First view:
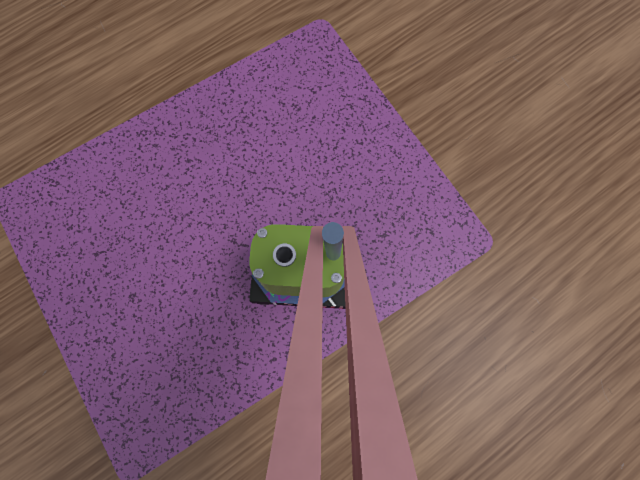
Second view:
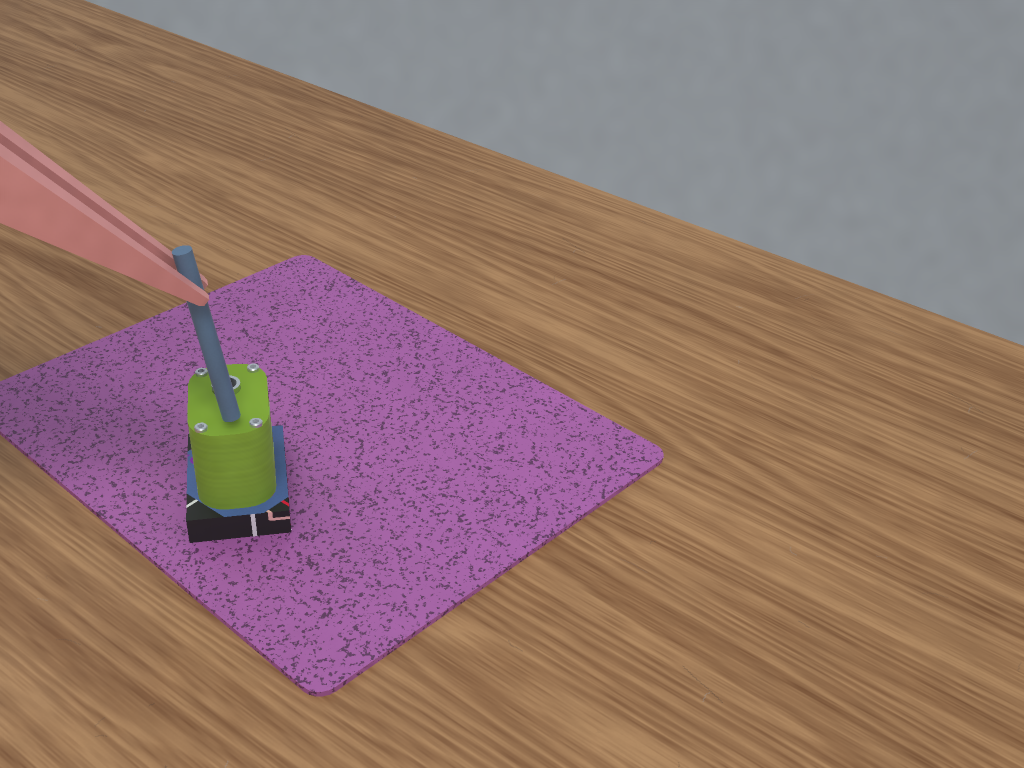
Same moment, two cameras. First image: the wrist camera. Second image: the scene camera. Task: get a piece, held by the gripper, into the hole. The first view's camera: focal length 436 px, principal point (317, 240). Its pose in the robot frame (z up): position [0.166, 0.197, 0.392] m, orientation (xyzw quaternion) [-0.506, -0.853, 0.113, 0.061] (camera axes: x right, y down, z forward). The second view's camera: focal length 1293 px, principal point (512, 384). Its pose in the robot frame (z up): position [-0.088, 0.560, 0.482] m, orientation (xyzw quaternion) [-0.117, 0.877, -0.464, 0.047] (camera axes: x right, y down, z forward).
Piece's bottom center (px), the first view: (333, 253)
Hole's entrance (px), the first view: (284, 254)
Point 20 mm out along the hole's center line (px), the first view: (280, 245)
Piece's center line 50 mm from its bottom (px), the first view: (333, 242)
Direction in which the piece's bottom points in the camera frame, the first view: [0.04, 0.12, 0.99]
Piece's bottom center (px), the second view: (231, 416)
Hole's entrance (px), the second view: (225, 383)
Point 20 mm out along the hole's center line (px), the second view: (221, 343)
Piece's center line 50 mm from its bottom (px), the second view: (200, 311)
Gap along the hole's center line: 1 mm
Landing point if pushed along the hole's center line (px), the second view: (231, 417)
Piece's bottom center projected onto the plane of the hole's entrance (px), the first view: (333, 253)
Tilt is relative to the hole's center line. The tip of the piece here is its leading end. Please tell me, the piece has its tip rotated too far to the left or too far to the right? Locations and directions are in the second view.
Too far to the right.
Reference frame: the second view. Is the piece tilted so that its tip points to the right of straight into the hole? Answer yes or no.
yes
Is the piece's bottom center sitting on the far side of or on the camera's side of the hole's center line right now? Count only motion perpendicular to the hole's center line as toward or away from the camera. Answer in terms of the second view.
Camera's side
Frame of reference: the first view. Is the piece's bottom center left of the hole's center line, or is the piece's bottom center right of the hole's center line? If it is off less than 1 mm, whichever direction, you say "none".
Right
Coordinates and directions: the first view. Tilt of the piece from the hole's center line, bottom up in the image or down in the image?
Up
